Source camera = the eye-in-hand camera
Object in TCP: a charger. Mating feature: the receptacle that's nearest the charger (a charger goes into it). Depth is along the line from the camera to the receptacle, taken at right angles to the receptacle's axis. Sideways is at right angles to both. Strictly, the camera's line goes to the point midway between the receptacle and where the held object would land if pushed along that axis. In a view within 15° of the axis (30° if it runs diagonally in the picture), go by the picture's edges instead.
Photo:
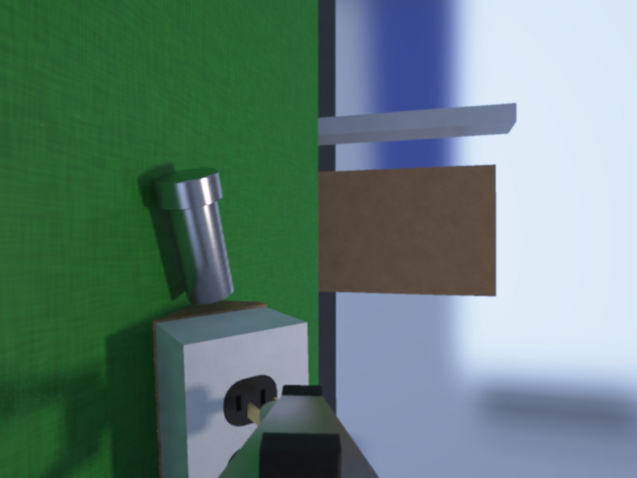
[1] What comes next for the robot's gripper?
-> Turn the charger 4° counterclockwise, as seen from its rear end. Move the charger 0.6 mm down in the image. Then slide it straight in.
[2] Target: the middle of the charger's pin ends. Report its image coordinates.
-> (261, 406)
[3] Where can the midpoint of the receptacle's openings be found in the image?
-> (251, 400)
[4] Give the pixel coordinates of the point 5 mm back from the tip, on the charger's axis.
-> (266, 410)
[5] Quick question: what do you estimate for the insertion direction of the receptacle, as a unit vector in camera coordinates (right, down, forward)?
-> [-0.56, -0.04, 0.83]
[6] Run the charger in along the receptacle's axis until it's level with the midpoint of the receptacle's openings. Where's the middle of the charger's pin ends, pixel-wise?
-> (251, 398)
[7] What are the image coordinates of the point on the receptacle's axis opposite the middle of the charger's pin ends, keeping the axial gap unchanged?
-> (261, 408)
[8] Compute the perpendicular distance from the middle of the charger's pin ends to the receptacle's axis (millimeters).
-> 0.8 mm
